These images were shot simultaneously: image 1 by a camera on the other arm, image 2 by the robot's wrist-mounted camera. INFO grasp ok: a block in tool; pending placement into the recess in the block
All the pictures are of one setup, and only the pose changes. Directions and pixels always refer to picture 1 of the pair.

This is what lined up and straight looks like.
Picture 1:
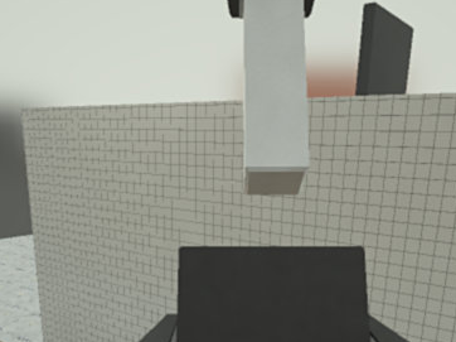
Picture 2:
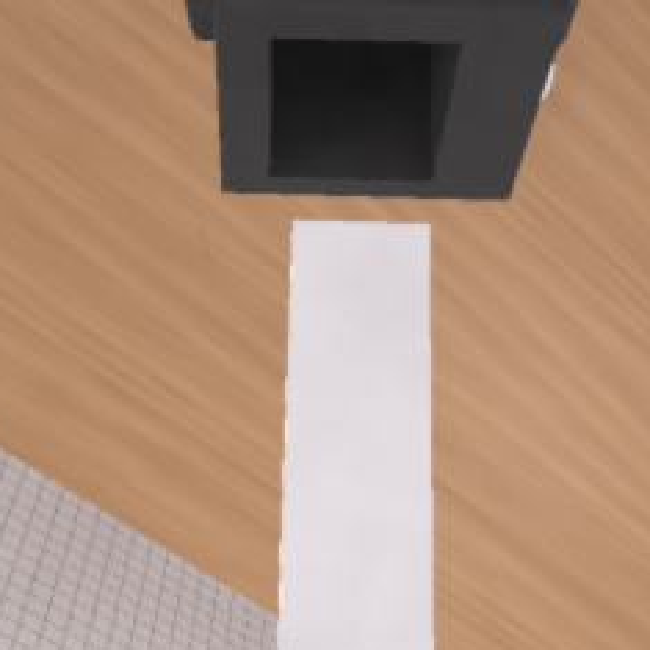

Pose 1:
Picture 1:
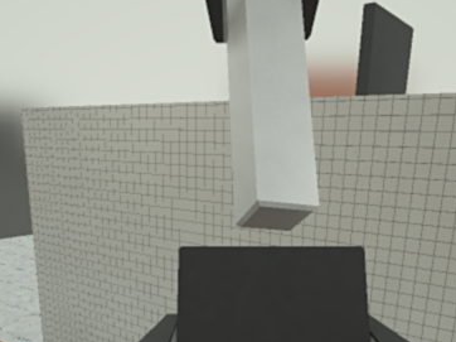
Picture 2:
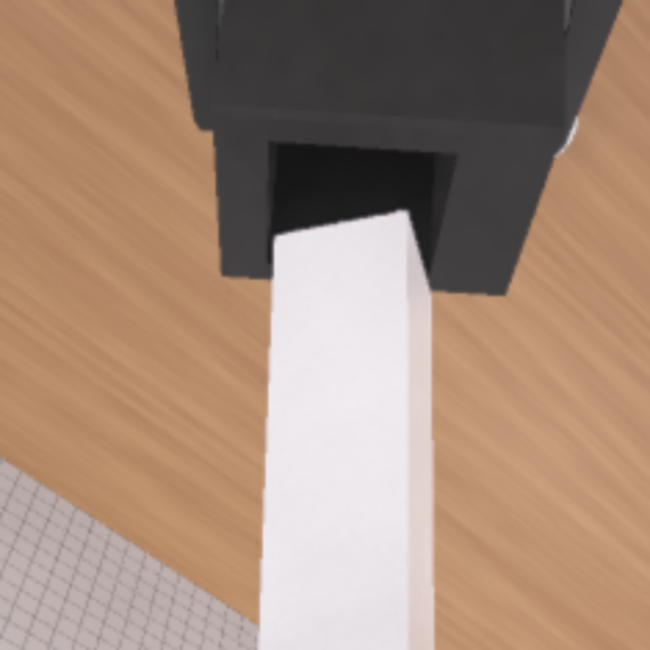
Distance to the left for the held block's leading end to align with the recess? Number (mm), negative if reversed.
0.1

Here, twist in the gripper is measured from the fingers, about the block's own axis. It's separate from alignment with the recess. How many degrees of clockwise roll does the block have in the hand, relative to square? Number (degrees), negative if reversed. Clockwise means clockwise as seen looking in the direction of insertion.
-18

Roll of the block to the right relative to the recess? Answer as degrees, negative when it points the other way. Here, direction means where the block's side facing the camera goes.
18

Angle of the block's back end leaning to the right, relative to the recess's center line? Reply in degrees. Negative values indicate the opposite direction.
-3

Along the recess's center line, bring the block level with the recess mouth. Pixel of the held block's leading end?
(276, 259)

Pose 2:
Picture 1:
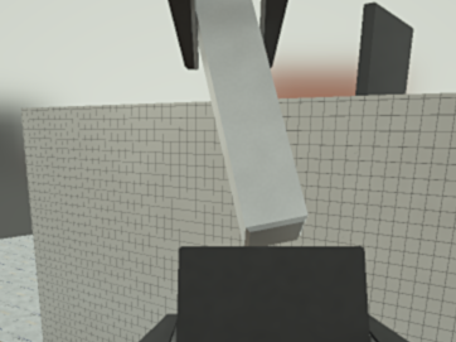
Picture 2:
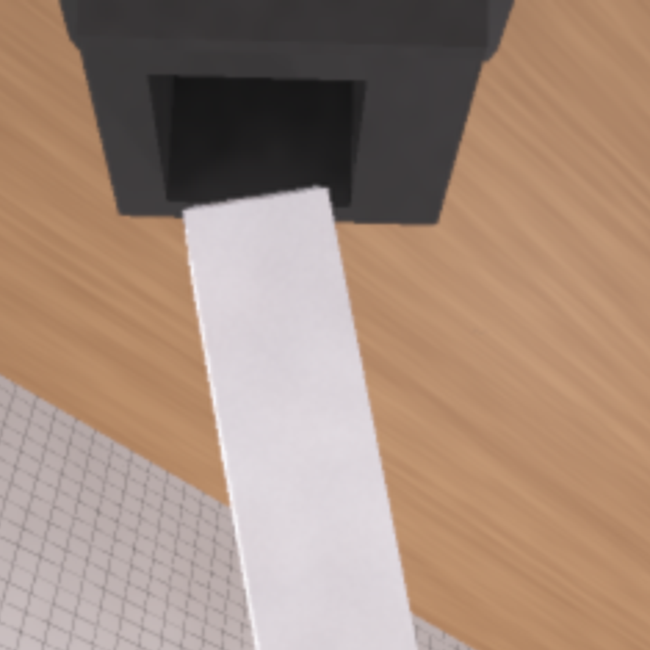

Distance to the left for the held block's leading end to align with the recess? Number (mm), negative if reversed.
-0.2

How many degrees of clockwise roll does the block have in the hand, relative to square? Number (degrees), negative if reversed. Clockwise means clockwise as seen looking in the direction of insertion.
0

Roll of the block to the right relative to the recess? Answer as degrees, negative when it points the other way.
0

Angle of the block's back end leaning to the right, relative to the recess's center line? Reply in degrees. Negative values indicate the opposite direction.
-12

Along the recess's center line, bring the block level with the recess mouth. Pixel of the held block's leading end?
(275, 268)

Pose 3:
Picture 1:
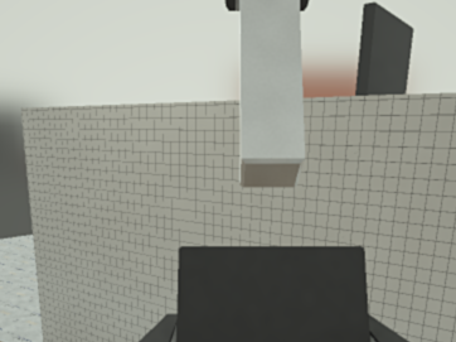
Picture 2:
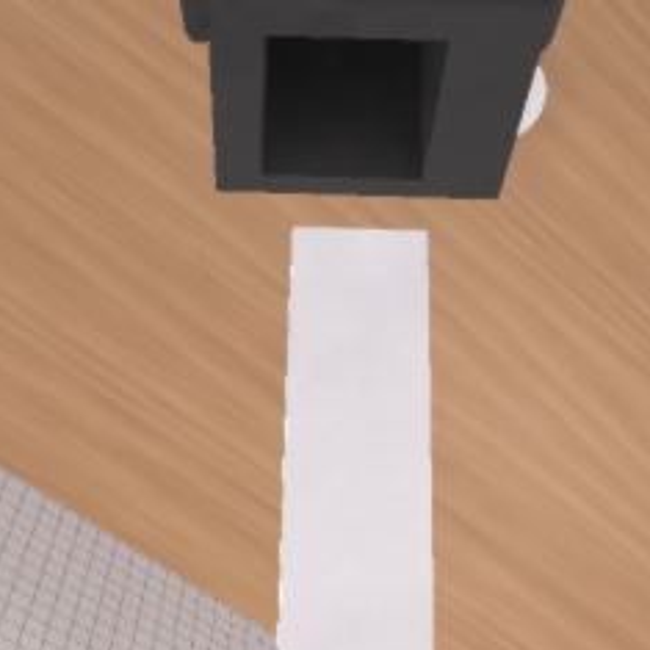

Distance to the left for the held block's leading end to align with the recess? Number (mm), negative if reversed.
-1.0

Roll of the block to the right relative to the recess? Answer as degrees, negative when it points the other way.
0

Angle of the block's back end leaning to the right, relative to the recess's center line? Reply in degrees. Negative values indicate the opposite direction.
0

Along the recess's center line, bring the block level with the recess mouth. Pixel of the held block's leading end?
(272, 264)
